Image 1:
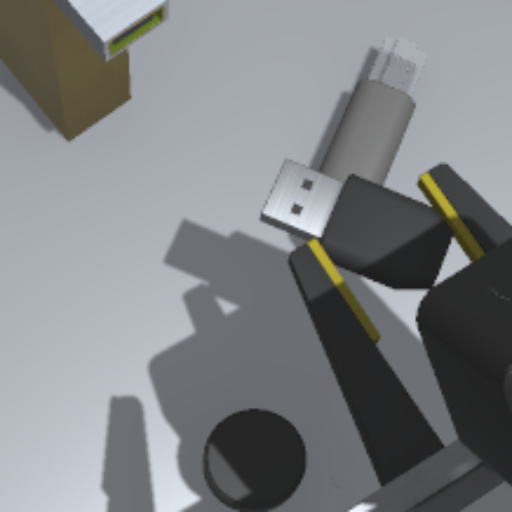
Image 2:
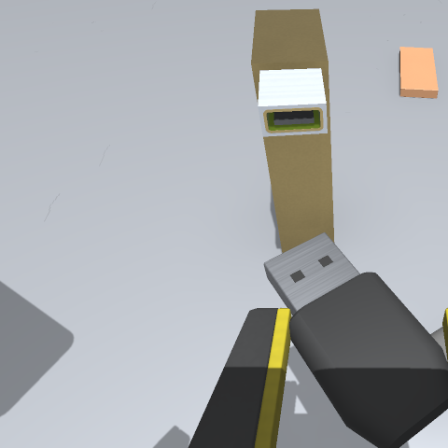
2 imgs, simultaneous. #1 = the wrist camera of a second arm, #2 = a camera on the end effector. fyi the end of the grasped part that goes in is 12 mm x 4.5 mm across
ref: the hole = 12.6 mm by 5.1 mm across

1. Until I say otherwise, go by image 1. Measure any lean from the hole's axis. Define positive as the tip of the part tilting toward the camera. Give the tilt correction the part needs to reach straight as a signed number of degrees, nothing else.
-10.4
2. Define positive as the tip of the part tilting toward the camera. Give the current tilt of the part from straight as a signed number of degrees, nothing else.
10.4
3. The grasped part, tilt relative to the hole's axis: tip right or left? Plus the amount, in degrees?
Left, 25.4°
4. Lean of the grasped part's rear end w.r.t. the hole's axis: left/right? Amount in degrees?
Right, 25.4°
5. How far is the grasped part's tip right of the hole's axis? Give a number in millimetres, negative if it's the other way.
-1
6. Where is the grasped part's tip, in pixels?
(272, 189)
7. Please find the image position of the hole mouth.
(137, 30)
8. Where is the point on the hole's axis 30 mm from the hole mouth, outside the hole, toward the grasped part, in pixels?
(233, 139)
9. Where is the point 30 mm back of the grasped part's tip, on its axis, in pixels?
(421, 251)
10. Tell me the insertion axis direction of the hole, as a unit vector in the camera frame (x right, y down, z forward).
[-0.62, -0.69, 0.37]
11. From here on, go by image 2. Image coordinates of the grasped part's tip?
(296, 254)
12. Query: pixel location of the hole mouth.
(294, 120)
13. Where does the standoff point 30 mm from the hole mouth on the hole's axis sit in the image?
(298, 205)
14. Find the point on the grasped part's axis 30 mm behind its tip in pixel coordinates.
(403, 396)
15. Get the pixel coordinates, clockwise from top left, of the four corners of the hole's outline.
(265, 112), (319, 109), (320, 128), (268, 130)
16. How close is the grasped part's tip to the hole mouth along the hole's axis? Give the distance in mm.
42 mm
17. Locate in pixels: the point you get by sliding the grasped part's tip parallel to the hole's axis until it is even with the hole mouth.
(290, 120)
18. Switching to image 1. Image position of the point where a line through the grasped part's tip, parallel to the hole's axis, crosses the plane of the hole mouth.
(133, 32)
